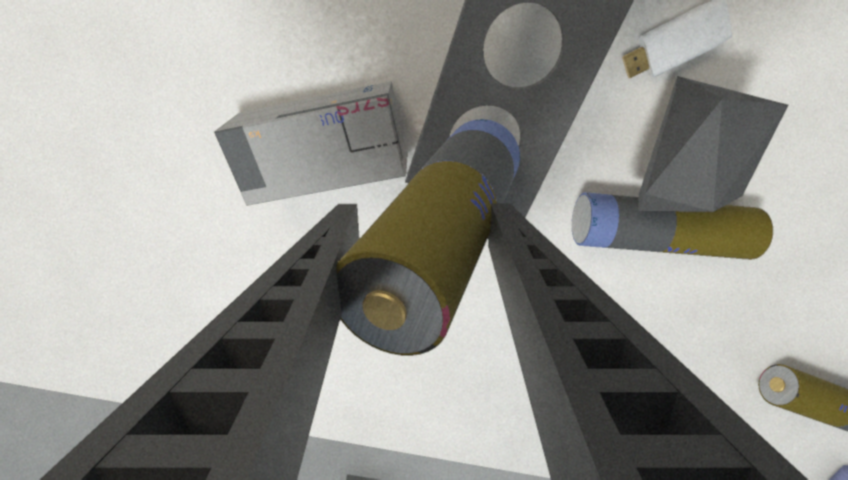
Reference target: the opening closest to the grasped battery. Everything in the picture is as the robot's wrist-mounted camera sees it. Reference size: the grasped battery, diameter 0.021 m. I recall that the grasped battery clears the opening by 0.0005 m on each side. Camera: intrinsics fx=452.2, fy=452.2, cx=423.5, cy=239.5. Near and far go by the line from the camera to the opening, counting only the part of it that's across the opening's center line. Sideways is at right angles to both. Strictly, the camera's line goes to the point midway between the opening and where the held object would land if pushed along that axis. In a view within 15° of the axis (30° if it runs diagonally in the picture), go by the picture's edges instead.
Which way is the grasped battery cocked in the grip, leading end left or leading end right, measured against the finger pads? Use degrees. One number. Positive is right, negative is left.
19

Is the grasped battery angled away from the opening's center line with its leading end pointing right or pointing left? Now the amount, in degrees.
Right, 18°

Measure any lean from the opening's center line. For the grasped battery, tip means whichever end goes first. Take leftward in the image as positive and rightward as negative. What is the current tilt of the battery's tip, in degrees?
-18°

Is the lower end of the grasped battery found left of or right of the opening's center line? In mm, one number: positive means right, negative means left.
-1.9
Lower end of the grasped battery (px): (482, 155)
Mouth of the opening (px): (485, 142)
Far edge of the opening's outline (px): (495, 173)
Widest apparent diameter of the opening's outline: 74 px
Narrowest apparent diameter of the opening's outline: 68 px
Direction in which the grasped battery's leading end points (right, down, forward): [0.33, -0.50, 0.80]
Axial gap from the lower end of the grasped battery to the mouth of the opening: 11.2 mm
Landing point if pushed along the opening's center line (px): (478, 142)
